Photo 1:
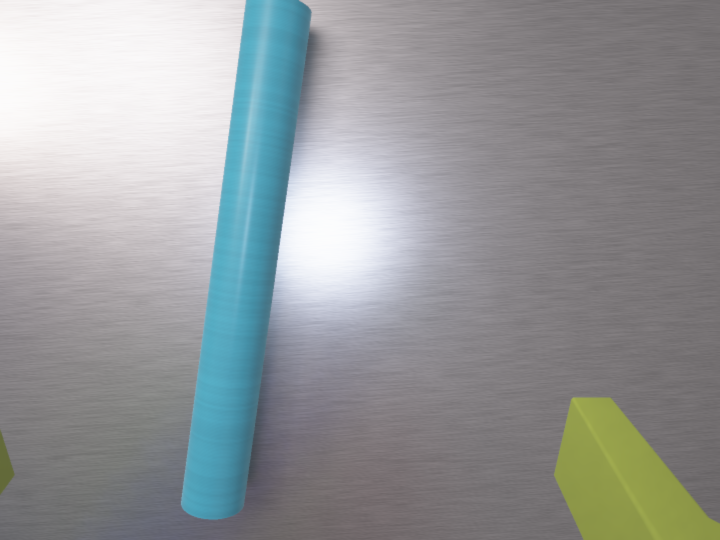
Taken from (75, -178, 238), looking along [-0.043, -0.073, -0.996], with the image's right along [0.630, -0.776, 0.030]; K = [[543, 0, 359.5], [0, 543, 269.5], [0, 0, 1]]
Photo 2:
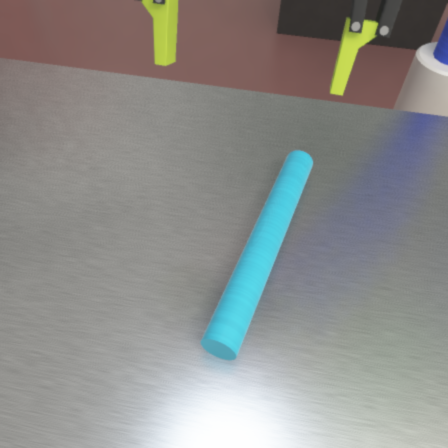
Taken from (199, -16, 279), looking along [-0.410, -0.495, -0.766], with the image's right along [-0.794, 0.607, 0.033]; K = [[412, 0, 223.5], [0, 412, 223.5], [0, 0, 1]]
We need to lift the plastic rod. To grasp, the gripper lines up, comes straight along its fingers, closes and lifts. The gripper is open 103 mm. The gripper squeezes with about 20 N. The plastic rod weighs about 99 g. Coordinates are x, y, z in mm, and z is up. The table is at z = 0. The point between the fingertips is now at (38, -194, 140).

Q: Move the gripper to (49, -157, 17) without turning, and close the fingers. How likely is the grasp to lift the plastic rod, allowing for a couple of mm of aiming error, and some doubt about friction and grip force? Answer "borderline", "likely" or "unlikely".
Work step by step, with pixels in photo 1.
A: Open fingertips: (135, 241) and (391, 245)
Their height above the table: 17 mm
Way in: clear.
The fingers overlap it by 13 mm from their tips.
Width at the pads: 26 mm
Once gripped, the pads press on it about 15° from head-on.
Weight: about 99 g
Center of mass: (244, 263)
The pads can hold that.
Answer: likely
